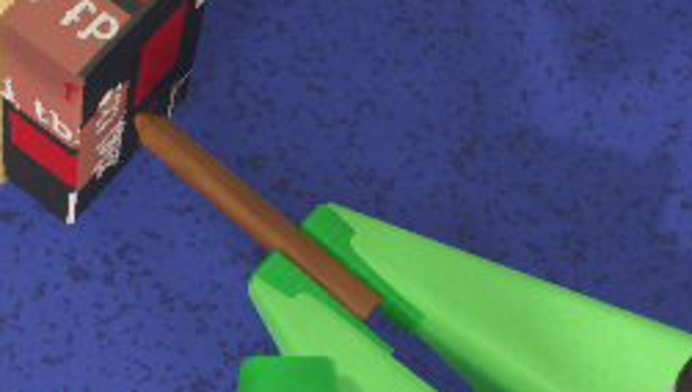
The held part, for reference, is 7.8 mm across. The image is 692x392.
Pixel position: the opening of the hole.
(105, 103)
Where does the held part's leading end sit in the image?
(137, 116)
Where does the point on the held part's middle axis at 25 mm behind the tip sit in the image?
(223, 189)
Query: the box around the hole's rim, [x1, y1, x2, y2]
[94, 88, 117, 118]
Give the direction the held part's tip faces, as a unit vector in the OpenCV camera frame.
[-0.72, -0.64, 0.26]
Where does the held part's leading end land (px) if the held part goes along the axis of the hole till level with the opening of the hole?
(106, 93)
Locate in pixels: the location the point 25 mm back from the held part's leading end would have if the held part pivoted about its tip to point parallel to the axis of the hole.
(228, 184)
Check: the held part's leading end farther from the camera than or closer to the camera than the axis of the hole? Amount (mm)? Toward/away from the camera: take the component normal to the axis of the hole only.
Can't tell exactly from this view: probably between 6.0 mm closer and 4.0 mm farther. I'd look again from closer, or from another side.
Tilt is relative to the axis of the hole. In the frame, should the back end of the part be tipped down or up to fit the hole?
up
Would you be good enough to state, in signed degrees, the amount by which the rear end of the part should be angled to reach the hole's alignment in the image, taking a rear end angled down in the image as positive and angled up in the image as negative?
-4°
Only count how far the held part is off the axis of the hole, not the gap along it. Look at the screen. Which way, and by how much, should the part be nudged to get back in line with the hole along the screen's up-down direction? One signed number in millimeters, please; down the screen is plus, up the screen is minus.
+1.9 mm
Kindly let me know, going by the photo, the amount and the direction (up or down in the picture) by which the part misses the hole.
Up, 1.9 mm
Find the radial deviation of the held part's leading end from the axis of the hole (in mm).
4.8
